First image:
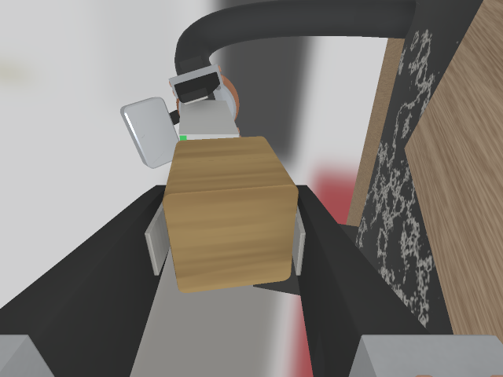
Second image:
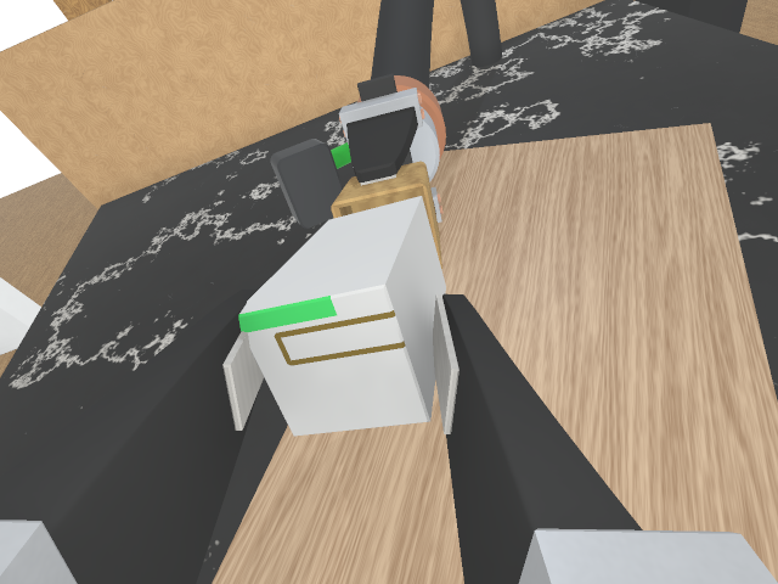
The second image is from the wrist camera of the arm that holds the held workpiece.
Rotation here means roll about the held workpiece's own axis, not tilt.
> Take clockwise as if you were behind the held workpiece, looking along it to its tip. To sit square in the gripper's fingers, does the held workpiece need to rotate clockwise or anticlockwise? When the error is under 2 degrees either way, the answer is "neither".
clockwise
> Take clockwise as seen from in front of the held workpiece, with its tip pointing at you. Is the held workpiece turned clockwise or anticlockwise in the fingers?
clockwise
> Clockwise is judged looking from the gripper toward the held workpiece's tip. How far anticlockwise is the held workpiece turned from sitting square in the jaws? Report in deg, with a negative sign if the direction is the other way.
18.5
